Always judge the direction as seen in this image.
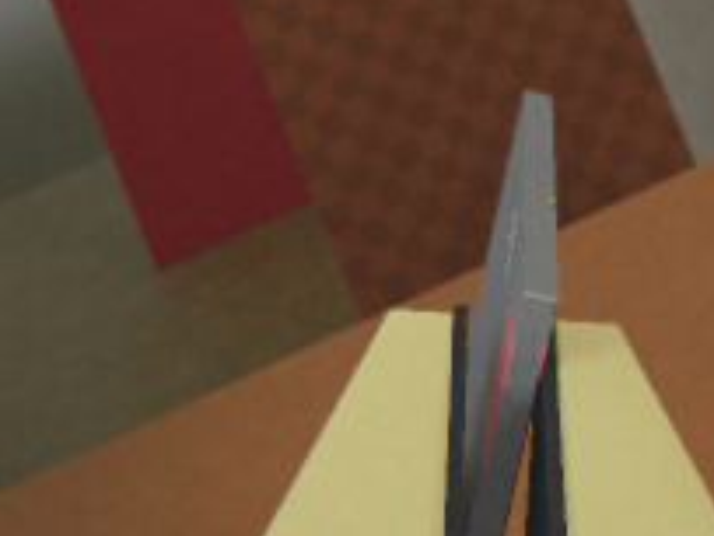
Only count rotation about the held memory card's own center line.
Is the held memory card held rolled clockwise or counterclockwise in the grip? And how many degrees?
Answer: 9° clockwise
